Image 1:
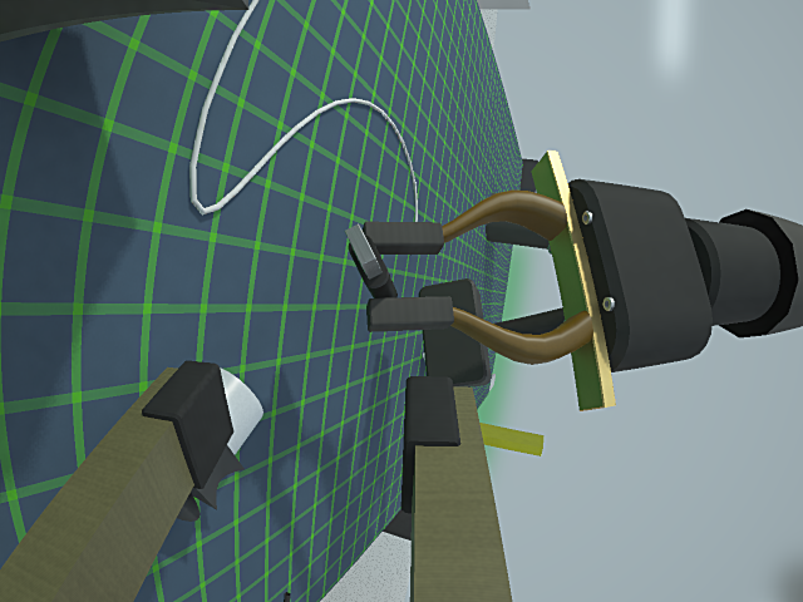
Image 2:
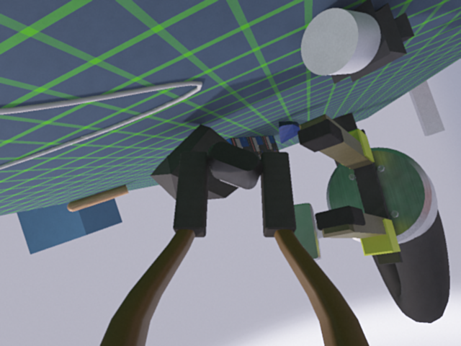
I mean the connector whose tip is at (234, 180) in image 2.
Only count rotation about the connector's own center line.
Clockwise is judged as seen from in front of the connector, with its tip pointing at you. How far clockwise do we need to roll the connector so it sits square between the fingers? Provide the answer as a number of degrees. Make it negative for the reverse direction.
21
